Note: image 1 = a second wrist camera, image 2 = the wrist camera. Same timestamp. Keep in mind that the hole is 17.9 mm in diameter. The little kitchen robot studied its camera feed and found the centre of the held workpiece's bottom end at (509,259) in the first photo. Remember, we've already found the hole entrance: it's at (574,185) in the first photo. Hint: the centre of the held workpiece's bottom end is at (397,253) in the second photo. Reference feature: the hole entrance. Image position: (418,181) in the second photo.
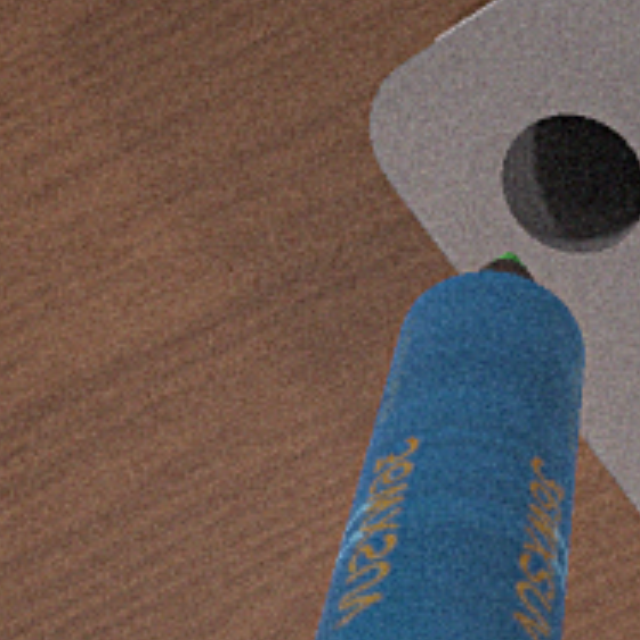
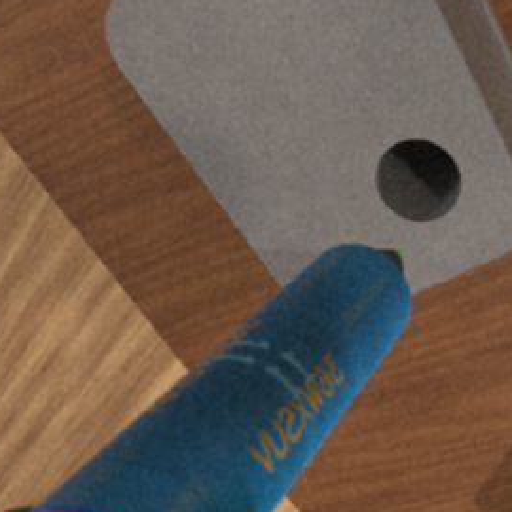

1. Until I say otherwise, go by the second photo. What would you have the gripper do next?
Swing the held workpiece's rear end 11 deg right and 6 deg farther from the camera, pivoting on its leading end. Then slide it straight in.
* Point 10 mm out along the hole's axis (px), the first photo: (554,206)
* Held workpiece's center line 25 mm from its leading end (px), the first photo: (489,370)
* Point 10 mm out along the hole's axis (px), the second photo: (412,203)
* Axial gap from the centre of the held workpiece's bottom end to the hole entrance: 31.0 mm
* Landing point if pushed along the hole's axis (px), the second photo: (417,181)
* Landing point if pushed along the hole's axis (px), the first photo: (575,186)
